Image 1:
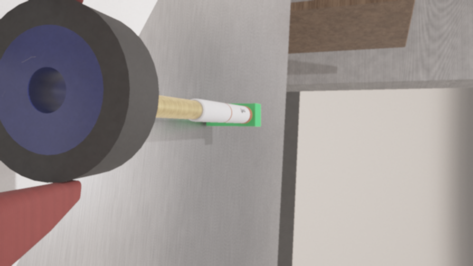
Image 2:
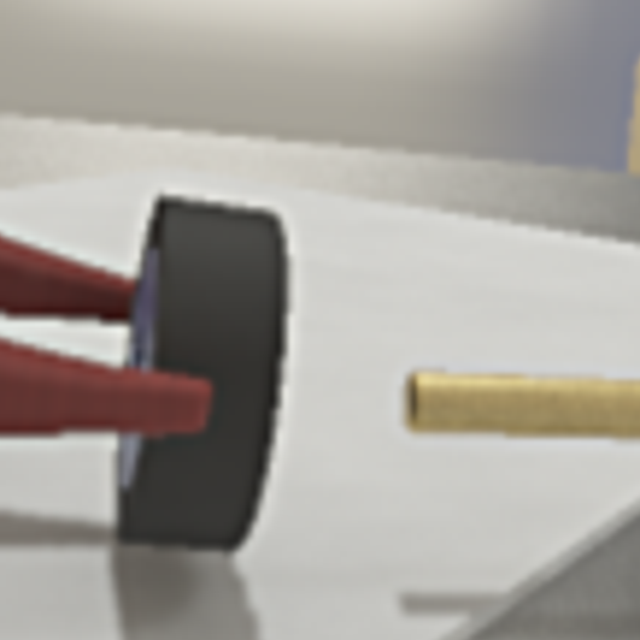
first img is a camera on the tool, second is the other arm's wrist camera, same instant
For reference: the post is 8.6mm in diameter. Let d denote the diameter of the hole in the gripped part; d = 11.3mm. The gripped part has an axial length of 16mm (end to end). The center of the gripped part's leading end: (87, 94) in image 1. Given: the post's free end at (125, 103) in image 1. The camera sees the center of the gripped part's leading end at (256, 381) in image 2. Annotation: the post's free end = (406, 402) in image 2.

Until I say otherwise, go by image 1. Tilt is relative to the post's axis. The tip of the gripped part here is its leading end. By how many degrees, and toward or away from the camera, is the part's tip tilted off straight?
5 degrees, away from the camera.
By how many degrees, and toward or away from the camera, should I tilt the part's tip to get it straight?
5 degrees, toward the camera.
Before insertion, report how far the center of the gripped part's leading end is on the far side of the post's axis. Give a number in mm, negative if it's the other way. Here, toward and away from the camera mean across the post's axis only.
-1.7
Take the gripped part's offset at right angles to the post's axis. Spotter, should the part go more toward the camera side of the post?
No
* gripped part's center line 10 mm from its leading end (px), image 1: (62, 91)
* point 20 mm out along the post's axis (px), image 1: (82, 99)
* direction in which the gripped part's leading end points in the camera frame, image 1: [0.26, -0.03, 0.97]
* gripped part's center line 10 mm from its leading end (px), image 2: (180, 373)
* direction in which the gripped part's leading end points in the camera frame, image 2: [0.94, 0.11, 0.32]
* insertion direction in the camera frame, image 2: [0.96, 0.03, 0.28]
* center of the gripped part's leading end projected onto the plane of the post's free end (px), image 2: (406, 386)
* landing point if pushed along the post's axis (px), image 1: (130, 99)
